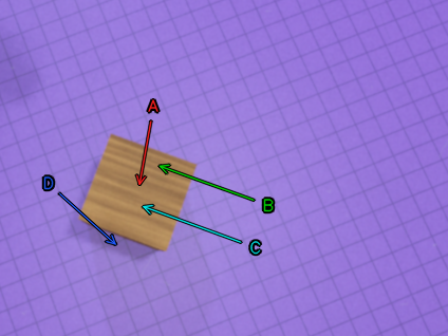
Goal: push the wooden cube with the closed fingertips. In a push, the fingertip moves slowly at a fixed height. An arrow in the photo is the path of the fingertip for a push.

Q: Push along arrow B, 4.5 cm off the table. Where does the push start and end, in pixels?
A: From (253, 200) to (160, 166)

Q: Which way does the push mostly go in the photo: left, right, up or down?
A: left

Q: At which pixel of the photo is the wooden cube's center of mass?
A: (136, 197)

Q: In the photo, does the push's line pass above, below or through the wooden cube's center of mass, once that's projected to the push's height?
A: Above it

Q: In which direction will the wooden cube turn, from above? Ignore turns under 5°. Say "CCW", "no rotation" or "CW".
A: CCW
